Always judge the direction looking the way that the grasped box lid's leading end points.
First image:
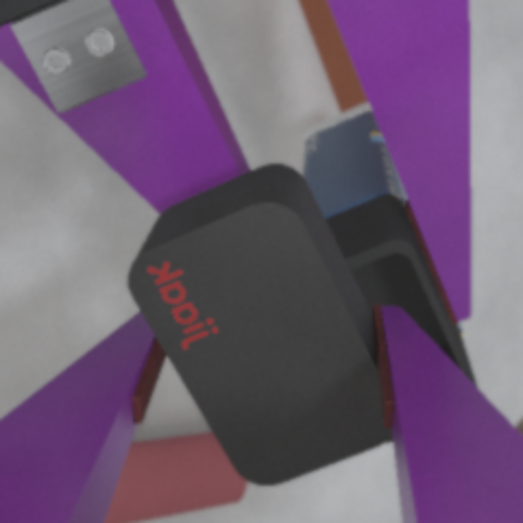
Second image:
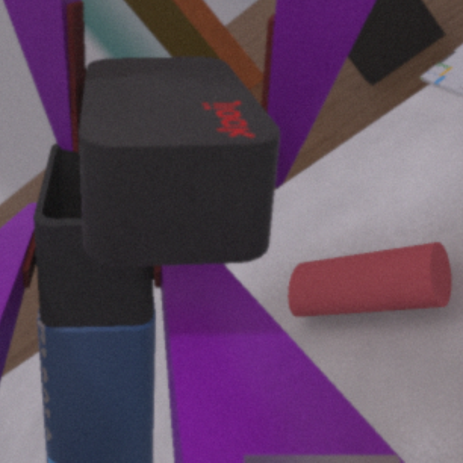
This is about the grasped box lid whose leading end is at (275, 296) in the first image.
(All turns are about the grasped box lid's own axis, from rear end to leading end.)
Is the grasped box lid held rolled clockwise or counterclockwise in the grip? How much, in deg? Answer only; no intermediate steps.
26° counterclockwise
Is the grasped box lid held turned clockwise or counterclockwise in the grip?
Counterclockwise
